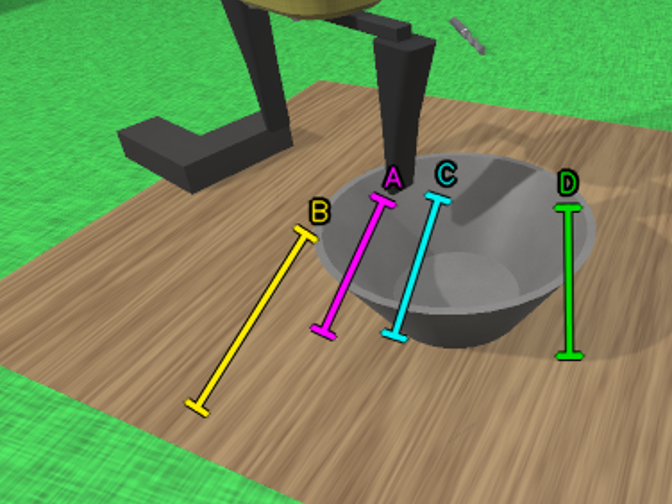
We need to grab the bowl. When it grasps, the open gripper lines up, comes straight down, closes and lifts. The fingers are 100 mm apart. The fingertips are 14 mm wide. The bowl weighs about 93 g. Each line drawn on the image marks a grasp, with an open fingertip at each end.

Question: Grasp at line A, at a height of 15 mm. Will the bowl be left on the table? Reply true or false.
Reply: true
